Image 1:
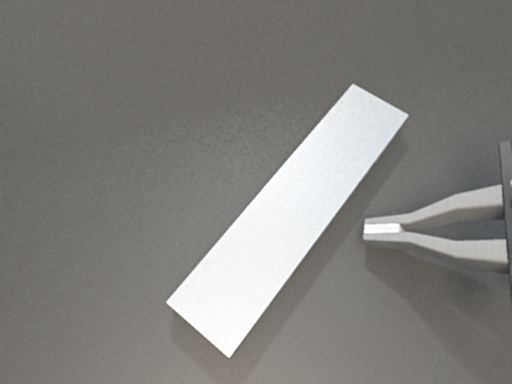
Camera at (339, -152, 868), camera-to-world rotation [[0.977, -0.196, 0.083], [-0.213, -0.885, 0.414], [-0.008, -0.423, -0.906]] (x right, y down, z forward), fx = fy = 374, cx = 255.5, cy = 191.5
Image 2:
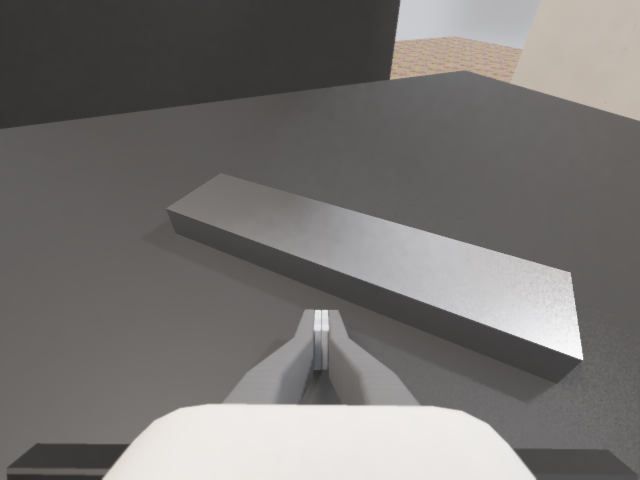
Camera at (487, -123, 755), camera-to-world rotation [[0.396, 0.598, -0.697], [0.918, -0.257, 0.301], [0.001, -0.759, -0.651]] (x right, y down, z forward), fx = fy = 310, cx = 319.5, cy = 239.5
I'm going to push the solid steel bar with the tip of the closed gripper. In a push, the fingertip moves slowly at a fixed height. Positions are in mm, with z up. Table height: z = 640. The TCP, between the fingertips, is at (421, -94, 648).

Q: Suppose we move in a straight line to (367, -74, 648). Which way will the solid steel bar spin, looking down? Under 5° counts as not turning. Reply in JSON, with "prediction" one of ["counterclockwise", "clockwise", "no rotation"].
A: {"prediction": "clockwise"}

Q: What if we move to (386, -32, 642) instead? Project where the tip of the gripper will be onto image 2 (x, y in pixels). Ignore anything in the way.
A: (397, 243)

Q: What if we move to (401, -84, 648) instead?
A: (323, 283)

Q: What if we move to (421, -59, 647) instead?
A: (394, 300)
